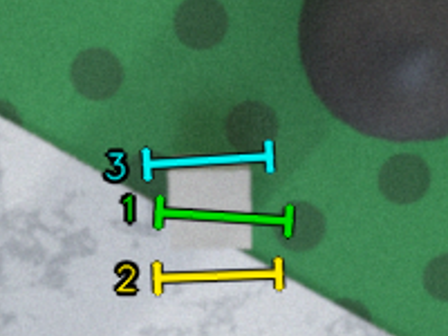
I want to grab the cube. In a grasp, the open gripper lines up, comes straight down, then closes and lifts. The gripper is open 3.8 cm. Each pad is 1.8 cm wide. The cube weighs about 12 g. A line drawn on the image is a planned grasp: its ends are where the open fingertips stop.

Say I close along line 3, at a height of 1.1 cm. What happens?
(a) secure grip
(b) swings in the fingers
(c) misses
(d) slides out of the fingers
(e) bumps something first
a
